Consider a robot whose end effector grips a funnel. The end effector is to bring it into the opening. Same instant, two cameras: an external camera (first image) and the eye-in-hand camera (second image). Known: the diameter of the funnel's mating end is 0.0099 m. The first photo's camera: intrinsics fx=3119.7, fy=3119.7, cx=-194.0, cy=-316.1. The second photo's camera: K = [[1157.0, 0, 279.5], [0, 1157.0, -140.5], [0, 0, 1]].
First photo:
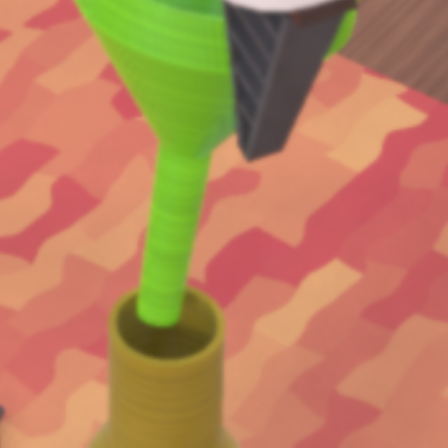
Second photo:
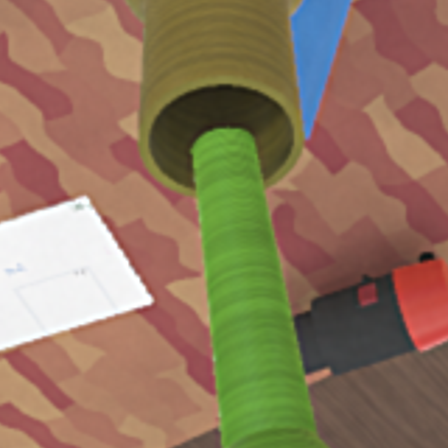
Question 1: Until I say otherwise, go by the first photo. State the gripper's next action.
Swing the funnel's back end 7 deg to the left and 9 deg nearer to the camera, pivoting on its tip. Then push it straight in.
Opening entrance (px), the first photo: (166, 323)
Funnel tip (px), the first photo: (158, 312)
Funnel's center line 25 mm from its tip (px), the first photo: (177, 199)
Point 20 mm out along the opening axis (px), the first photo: (168, 243)
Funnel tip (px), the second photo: (223, 147)
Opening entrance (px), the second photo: (221, 140)
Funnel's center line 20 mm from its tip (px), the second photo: (246, 293)
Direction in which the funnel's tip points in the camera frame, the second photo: [-0.17, -0.64, 0.75]
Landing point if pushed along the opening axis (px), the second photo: (222, 130)
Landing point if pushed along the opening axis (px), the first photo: (157, 324)
